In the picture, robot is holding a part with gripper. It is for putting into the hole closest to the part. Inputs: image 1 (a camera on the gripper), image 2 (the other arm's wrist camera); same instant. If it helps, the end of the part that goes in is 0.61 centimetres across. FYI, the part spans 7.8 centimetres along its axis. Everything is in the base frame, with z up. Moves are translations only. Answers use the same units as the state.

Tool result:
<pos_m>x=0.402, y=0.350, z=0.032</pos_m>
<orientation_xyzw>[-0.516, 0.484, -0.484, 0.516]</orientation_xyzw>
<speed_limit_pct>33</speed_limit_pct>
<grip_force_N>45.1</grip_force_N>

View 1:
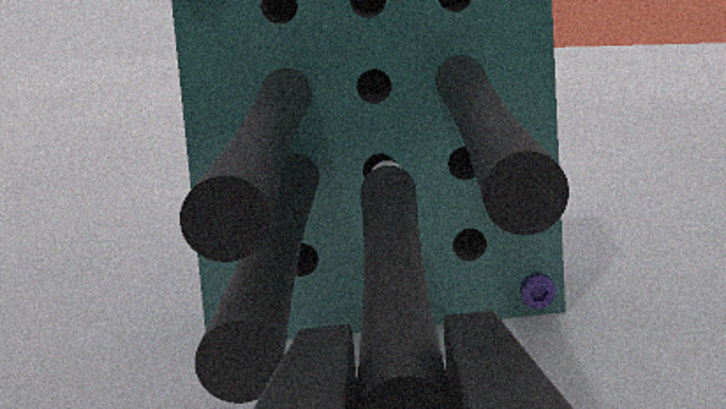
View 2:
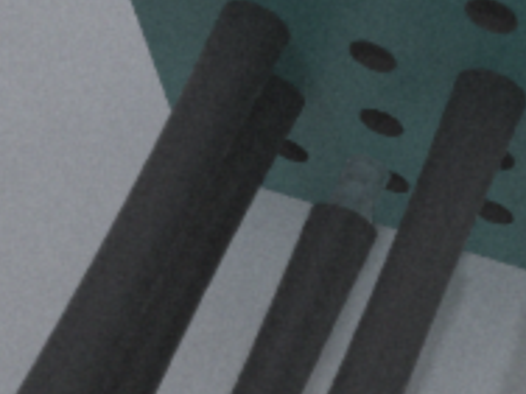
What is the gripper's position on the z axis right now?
0.032 m
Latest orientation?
[-0.516, 0.484, -0.484, 0.516]
